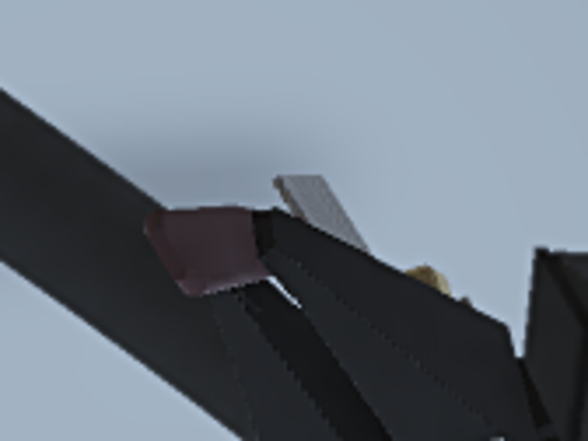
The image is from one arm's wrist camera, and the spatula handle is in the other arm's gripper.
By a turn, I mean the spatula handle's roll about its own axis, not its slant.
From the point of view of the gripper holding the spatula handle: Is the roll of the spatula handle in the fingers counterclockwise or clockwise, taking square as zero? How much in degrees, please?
13.5 degrees clockwise
